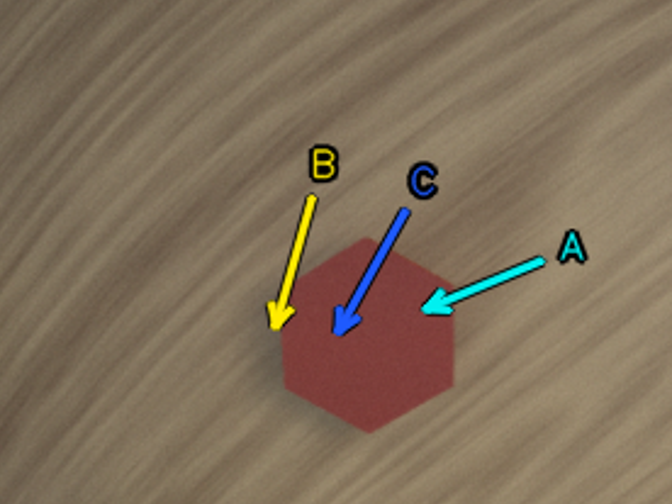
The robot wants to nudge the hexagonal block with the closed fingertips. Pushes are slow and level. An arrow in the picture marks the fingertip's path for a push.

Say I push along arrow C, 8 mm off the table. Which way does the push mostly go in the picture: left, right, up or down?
down

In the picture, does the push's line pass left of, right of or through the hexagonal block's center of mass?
Left of it

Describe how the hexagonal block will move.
It slides, and turns counterclockwise by about 30° (seen from above).
